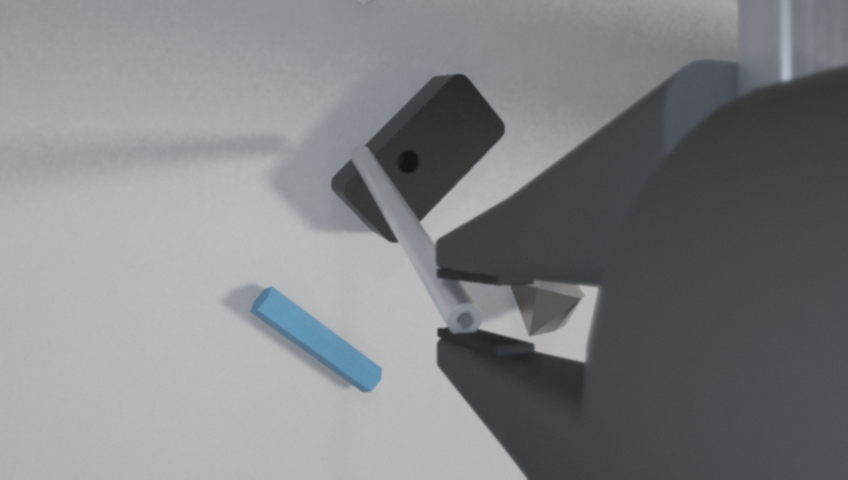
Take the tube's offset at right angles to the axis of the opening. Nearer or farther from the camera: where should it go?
farther
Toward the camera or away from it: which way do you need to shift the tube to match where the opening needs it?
Away
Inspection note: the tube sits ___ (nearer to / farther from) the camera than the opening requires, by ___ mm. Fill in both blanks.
Nearer to, 18.5 mm
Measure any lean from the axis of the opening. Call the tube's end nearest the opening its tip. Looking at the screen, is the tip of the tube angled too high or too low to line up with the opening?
Too high
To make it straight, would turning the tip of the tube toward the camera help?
Yes
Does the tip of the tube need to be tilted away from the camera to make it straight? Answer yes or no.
no
